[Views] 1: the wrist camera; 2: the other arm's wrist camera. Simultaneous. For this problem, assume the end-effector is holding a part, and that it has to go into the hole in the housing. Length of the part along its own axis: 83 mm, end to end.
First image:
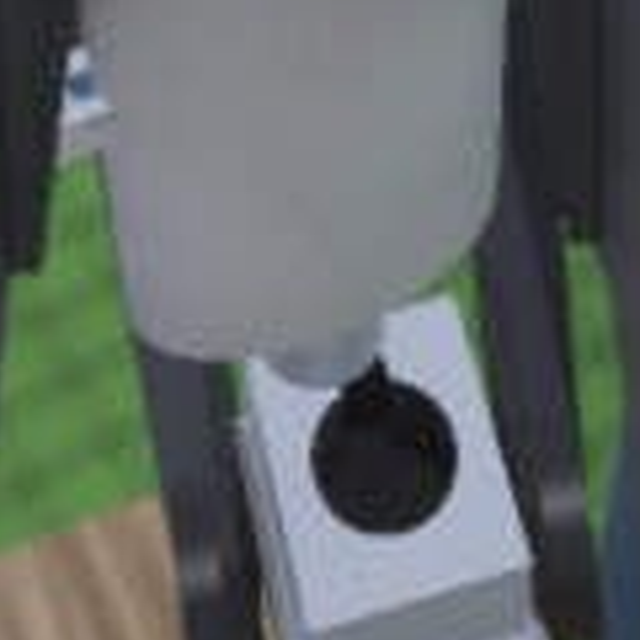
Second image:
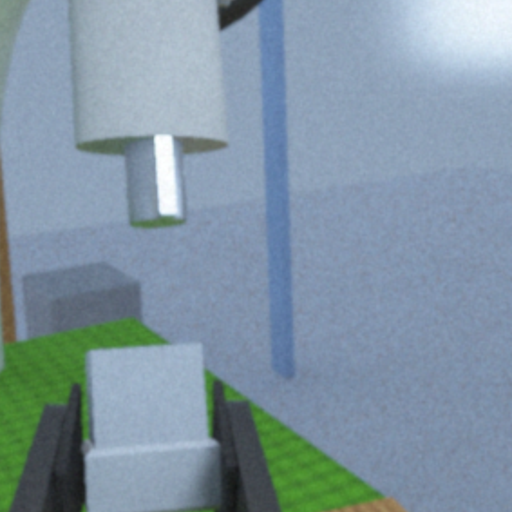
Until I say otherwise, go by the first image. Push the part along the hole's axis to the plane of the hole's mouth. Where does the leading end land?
(325, 433)
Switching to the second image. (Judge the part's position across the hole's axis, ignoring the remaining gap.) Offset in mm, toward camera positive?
2.2 mm
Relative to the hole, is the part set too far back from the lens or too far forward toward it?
Too far forward toward the lens, 2.2 mm.
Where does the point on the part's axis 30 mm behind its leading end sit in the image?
(147, 51)
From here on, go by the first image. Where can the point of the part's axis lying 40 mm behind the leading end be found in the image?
(304, 31)
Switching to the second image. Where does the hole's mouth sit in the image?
(140, 348)
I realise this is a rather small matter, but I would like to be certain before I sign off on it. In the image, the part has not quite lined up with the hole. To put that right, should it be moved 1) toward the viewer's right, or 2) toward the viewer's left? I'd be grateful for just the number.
2
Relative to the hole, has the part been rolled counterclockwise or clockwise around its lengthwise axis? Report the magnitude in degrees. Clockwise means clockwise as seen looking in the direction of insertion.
Counterclockwise, 8°
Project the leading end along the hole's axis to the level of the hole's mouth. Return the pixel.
(166, 346)
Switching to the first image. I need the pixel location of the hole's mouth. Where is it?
(384, 455)
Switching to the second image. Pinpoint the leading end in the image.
(158, 223)
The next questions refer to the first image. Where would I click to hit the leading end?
(318, 319)
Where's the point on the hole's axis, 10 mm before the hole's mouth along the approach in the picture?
(383, 400)
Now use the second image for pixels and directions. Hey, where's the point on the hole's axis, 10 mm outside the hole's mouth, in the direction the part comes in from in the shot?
(136, 286)
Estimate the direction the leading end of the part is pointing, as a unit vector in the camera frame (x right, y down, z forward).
[0.07, 0.97, -0.22]
